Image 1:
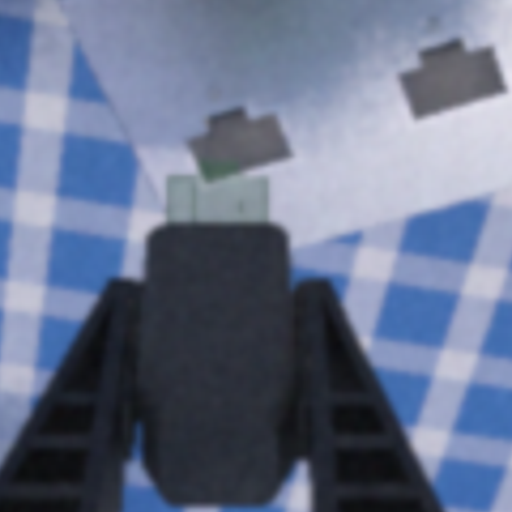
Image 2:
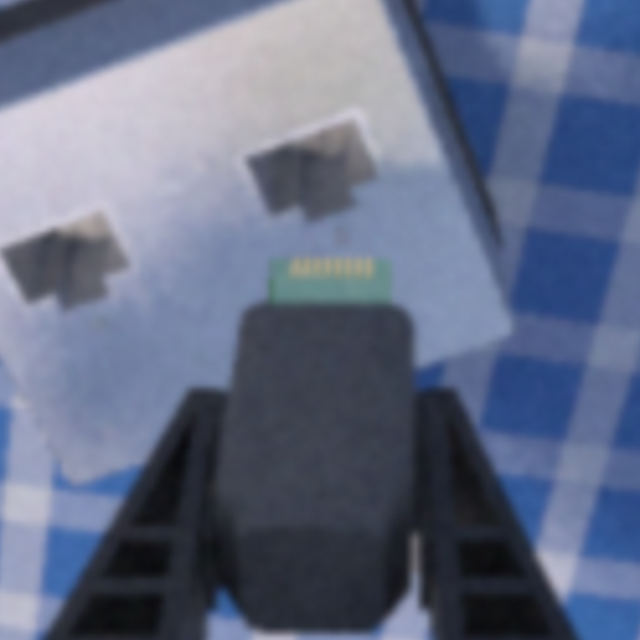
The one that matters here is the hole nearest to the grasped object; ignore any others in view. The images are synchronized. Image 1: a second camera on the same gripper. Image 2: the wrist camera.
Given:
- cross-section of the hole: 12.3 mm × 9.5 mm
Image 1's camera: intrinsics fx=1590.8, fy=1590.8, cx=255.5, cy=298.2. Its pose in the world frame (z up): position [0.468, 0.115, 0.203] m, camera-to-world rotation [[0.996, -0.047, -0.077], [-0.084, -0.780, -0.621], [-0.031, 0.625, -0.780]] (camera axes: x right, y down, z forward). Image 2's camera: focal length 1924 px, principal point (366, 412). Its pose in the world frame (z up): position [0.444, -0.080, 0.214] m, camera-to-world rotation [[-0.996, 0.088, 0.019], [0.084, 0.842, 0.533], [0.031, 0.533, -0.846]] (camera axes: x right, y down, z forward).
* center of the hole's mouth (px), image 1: (239, 148)
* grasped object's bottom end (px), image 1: (217, 197)
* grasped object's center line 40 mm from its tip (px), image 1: (218, 426)
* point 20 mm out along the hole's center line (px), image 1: (233, 241)
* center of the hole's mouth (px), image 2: (312, 167)
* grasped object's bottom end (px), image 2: (333, 286)
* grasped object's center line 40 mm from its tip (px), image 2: (315, 536)
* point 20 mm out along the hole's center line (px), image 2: (313, 257)
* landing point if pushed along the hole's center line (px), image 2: (330, 206)
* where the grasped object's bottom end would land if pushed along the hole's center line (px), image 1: (224, 118)
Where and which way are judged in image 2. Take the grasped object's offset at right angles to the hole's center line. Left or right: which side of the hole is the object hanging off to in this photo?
right
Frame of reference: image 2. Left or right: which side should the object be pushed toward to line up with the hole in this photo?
left
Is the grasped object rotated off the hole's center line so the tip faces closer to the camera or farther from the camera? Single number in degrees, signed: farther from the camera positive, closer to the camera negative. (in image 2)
-1
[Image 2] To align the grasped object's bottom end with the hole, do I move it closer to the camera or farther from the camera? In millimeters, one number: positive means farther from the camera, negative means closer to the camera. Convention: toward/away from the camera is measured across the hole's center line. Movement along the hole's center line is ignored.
-4.5
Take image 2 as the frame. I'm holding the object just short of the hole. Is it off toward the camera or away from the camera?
It's off away from the camera.
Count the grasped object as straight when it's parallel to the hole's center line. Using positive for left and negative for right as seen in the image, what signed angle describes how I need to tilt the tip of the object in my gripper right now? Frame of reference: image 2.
3°
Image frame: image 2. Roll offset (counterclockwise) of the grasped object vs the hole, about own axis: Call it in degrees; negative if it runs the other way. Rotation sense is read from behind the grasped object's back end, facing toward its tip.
-21
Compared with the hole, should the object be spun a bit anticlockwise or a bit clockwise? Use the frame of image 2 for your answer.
anticlockwise
